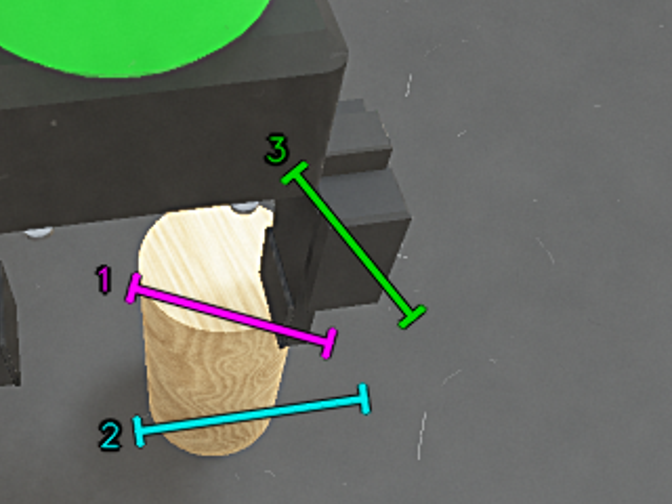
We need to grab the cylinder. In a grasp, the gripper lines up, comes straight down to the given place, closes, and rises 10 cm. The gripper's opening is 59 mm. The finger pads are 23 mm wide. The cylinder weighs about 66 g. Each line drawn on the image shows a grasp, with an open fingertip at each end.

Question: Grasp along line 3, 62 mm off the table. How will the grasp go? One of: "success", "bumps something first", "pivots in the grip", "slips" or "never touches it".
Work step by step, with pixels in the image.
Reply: Open fingertips: [294, 172] and [412, 316]
Way in: clear.
Between the pads: nothing. They close 9 mm to the side of it.
Answer: never touches it
